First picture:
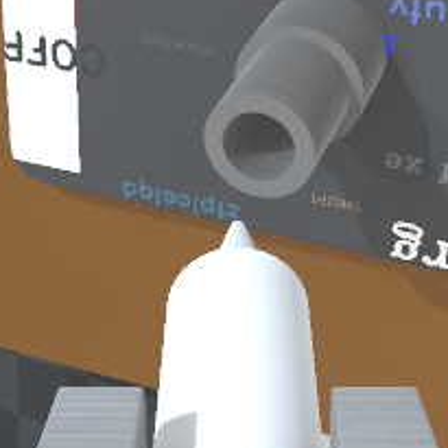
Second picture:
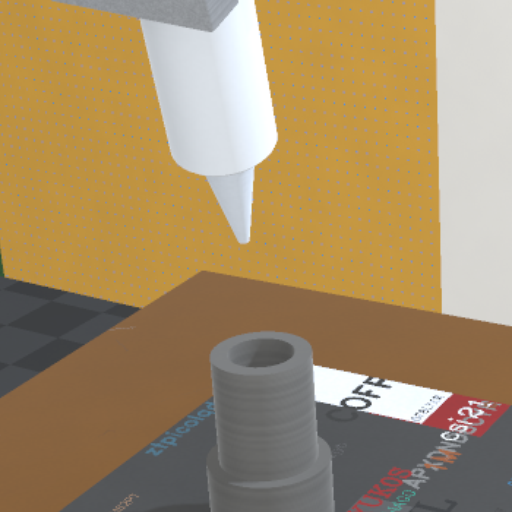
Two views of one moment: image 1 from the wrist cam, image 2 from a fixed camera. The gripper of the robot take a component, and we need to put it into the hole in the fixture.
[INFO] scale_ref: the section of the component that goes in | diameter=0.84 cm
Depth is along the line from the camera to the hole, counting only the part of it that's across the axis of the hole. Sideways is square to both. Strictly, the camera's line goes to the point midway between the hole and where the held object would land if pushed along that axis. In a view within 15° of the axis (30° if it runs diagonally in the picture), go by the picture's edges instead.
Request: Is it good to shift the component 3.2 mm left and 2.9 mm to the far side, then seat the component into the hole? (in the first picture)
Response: Not yet. Swing the component's back end 14 degrees left and 14 degrees to the far side, pivoting on its tip. Then make that move, and guide it straight in.
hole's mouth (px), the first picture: [258, 146]
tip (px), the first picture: [237, 227]
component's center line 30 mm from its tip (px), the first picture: [237, 380]
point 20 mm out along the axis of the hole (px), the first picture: [204, 228]
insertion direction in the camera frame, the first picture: [0.33, -0.37, 0.87]
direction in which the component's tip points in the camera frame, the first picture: [0.00, -0.30, 0.95]
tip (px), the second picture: [243, 240]
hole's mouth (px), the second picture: [261, 352]
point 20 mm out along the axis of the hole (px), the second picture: [251, 229]
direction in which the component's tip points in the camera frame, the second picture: [0.07, 0.71, 0.71]
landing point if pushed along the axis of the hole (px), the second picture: [253, 365]
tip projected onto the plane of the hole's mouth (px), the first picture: [288, 144]
